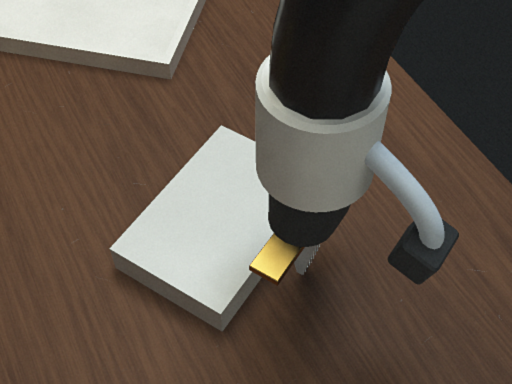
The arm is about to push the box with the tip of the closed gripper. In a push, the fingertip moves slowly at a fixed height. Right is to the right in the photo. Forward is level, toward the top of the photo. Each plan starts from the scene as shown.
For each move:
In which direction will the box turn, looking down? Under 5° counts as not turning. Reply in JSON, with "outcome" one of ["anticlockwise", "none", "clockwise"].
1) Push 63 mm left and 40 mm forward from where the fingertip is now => {"outcome": "none"}
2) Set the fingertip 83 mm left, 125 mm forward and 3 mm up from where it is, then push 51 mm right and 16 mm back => {"outcome": "clockwise"}
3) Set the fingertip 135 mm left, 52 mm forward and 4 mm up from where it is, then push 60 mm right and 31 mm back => {"outcome": "anticlockwise"}
